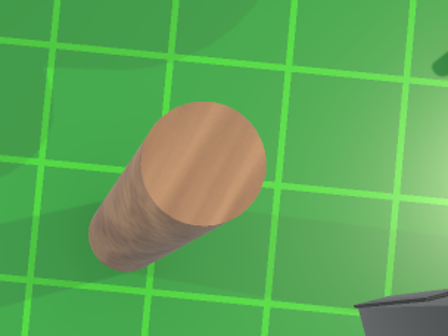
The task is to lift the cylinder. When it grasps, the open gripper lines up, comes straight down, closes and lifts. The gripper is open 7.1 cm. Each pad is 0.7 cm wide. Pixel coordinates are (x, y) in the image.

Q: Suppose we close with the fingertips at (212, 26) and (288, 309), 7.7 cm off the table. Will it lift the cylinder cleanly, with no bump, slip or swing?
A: No.
